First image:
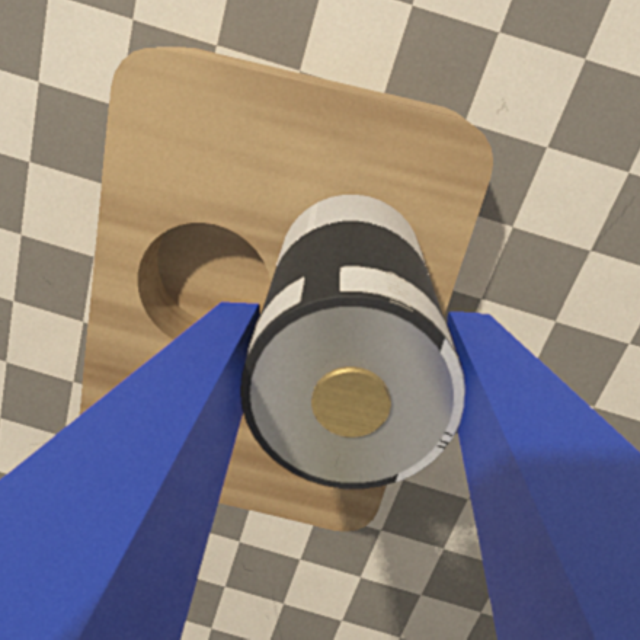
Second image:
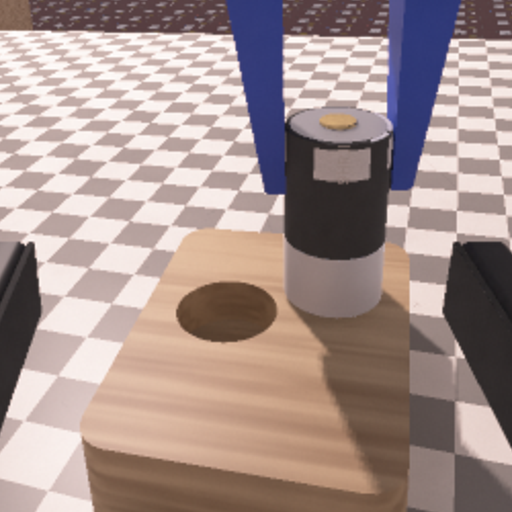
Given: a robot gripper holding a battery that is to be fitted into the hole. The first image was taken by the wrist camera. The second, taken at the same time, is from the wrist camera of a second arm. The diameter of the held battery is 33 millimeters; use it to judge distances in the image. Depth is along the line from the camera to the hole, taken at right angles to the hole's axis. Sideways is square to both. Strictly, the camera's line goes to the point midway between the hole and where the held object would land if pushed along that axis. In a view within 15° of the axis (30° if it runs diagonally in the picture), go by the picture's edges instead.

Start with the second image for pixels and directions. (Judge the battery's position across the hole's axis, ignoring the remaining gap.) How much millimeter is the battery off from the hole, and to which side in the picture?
36 mm to the right
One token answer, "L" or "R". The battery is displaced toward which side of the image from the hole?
R
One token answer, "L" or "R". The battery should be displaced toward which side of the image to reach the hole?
L
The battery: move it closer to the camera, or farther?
Closer
